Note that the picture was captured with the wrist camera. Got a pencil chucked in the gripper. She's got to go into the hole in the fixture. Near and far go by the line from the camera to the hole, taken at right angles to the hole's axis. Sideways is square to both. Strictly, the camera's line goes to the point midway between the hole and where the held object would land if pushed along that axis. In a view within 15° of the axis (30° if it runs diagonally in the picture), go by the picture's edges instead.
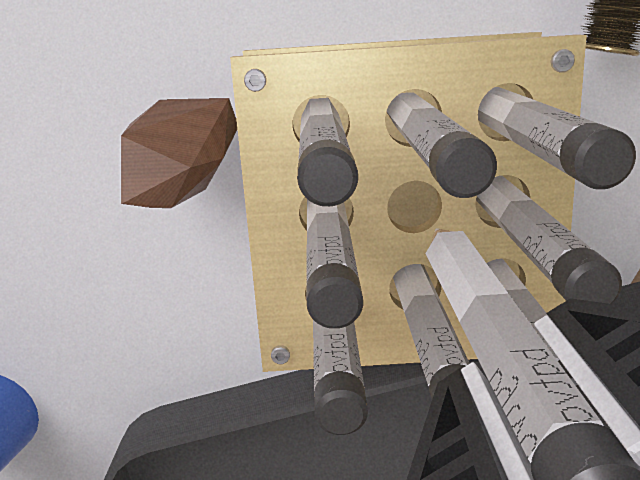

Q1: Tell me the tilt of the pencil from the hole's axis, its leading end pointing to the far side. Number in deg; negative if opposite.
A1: 0

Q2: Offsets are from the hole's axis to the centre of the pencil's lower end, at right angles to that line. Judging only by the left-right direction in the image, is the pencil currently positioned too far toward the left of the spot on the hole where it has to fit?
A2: No

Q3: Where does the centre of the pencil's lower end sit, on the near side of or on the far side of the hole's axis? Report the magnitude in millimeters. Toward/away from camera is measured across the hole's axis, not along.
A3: Near side, 0.1 mm

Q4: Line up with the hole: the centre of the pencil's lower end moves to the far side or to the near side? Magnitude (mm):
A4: Far side, 0.1 mm
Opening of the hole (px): [414, 207]
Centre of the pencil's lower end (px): [437, 230]
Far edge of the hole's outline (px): [427, 229]
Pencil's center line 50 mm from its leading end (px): [502, 337]
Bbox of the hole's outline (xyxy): [387, 180, 441, 233]
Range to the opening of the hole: 16.4 cm
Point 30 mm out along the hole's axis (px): [437, 247]
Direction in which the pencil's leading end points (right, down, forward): [-0.02, -0.33, 0.94]
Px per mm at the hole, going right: 3.9
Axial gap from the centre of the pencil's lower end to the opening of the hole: 21.9 mm
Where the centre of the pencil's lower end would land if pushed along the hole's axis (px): [420, 203]
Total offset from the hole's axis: 1.8 mm
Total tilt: 0°
